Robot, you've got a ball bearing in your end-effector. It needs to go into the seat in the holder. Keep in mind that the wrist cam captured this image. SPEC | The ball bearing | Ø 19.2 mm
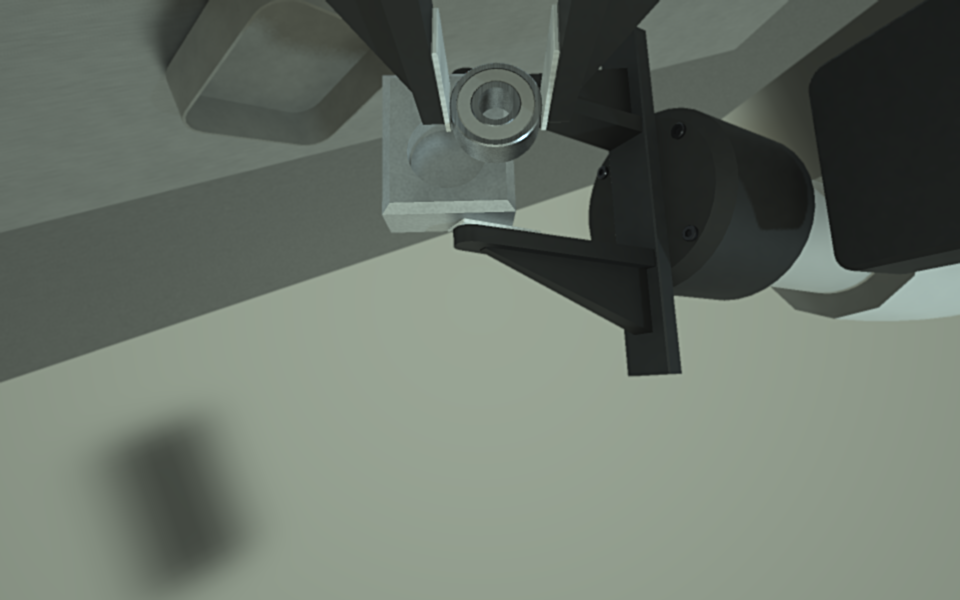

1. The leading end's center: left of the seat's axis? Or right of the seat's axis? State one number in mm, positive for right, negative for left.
11.5
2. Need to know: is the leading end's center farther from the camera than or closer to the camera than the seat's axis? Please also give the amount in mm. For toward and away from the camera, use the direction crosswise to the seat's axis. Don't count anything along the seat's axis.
0.5 mm closer
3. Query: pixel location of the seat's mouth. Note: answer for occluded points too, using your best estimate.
[446, 150]
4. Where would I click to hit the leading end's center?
[495, 123]
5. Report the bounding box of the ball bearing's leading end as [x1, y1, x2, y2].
[452, 84, 539, 163]
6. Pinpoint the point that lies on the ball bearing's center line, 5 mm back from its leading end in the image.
[495, 110]
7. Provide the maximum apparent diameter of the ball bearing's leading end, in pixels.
87
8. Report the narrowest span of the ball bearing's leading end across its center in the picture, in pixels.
79
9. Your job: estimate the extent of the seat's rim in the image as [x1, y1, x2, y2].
[407, 114, 486, 187]
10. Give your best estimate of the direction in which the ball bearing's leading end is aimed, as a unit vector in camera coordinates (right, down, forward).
[0.04, 0.19, 0.98]
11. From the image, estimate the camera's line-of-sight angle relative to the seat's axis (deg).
27
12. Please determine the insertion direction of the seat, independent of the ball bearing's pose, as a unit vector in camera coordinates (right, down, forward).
[-0.02, 0.18, 0.98]
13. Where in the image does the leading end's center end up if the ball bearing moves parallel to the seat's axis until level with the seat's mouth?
[493, 152]
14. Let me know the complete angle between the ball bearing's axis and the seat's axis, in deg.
3
